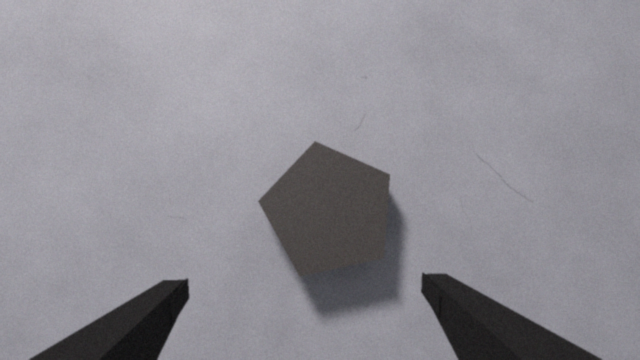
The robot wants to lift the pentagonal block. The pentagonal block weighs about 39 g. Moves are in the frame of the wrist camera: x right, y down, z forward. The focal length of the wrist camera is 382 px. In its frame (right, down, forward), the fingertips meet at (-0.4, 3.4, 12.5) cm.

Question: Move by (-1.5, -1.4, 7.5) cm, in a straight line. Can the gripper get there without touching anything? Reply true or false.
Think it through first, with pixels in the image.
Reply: Path of the gripper's tip: (306, 285) to (283, 218)
Height above the table: 6.6 cm to -0.7 cm
After 5.3 cm, a finger hits the pentagonal block at (372, 239).
Answer: false

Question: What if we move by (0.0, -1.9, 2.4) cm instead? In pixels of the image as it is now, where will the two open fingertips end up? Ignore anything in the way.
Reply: (210, 220) and (404, 217)

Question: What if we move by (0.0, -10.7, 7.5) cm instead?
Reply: (238, 41) and (383, 41)

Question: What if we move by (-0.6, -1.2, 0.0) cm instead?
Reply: (170, 252) and (403, 247)

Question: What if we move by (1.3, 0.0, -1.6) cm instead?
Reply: (216, 304) and (480, 296)

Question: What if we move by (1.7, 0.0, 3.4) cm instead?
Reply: (259, 265) and (440, 261)
